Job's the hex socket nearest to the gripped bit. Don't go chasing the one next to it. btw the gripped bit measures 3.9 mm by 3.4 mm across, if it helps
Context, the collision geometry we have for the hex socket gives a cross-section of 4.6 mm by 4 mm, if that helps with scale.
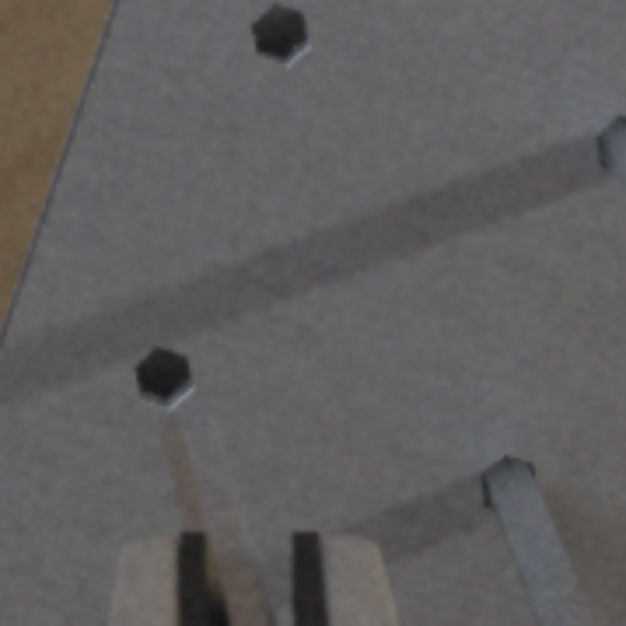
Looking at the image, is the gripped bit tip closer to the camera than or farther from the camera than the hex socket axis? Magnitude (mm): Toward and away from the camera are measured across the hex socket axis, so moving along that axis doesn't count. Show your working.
Tip at (189, 428), hex socket at (163, 378)
Gap along the axis ≈ 20.7 mm
Pushed straight in, it lands at (170, 288)
Its miss has a component of 87.7 px closer to the camera
Scale that way ≈ 13.46 px/mm
Offset = 87.7 / 13.46 = 6.5 mm
Answer: Closer, 6.5 mm
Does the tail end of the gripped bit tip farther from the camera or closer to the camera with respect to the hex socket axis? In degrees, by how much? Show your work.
Tip at (189, 428)
10 mm back along its center line: (212, 513)
If it were straight, that would be at (201, 511)
The difference has a component of 4.3 px farther from the camera
At about 16.51 px/mm, that's 4.3 / 16.51 = 0.3 mm
Its tail end leans asin(0.3 / 10) = 2° that way, so its tip points closer to the camera
Answer: Farther, 2°
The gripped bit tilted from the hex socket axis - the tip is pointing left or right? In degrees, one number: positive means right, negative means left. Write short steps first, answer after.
Tip at (189, 428)
10 mm back along its center line: (212, 513)
If it were straight, that would be at (201, 511)
The difference has a component of 10.7 px right
At about 16.77 px/mm, that's 10.7 / 16.77 = 0.6 mm
Its tail end leans asin(0.6 / 10) = 3° that way, so its tip points left
Answer: -3
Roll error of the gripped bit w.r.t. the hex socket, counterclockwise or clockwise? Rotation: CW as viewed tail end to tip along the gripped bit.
Counterclockwise
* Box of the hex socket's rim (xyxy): [134, 349, 192, 407]
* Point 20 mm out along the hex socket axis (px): (181, 525)
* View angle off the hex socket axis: 26°
